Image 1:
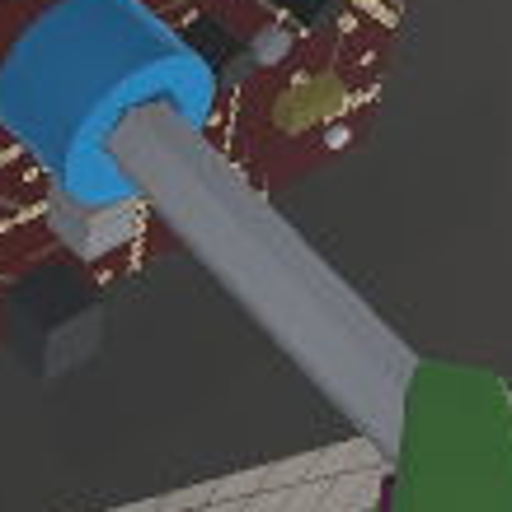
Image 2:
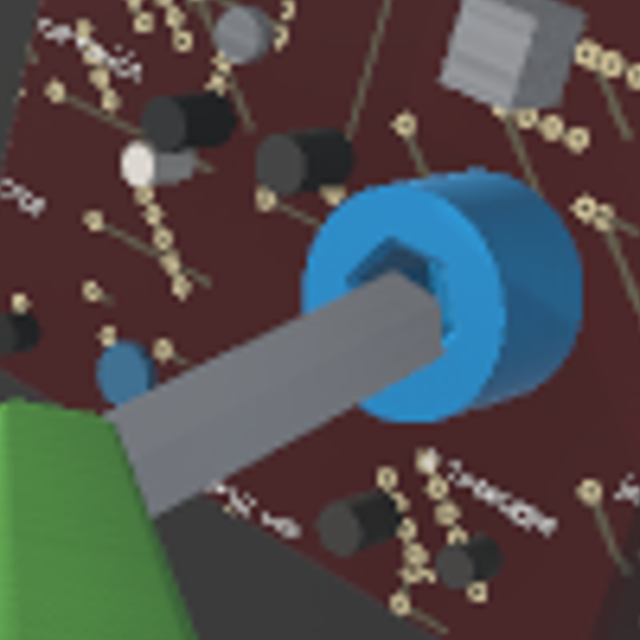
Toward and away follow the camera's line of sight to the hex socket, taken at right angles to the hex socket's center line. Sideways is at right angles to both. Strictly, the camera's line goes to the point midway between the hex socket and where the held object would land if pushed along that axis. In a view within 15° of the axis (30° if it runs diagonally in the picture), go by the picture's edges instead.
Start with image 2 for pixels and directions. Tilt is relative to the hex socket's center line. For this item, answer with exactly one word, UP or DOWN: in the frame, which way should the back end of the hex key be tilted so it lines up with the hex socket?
UP

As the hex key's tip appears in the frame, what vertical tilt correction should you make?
Tip tilted down

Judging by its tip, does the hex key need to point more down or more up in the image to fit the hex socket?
down

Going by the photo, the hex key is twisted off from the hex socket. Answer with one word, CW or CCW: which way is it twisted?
CW

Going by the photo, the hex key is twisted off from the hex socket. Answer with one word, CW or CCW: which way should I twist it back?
CCW

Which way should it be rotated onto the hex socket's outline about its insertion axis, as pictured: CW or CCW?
CCW

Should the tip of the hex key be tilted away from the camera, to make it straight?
No

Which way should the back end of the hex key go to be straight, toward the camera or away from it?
Away from the camera, by 2°.

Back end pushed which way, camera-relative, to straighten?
Away from the camera.

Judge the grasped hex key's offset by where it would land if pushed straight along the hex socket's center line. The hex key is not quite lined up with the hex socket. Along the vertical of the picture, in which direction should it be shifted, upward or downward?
Upward
